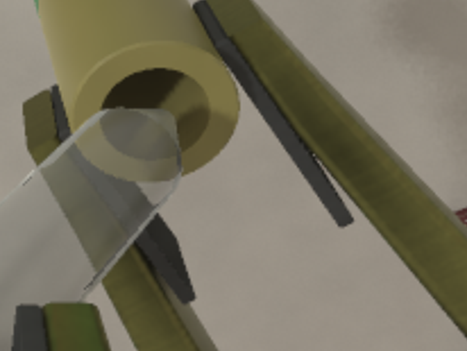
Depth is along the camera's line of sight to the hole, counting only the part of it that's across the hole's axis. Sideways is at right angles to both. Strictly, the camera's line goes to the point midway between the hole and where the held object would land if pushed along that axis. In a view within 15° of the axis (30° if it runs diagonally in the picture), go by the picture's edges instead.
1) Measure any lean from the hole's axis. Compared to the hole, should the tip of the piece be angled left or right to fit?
Left.

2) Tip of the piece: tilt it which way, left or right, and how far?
28° to the left

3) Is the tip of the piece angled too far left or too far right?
Too far right

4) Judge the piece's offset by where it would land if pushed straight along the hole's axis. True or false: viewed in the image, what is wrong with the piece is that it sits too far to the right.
True

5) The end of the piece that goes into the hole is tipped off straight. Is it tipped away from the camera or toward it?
away

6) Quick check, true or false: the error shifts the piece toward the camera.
True

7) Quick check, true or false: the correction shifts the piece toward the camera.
False

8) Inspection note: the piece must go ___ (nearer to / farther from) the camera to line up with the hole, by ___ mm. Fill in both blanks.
Farther from, 1.8 mm
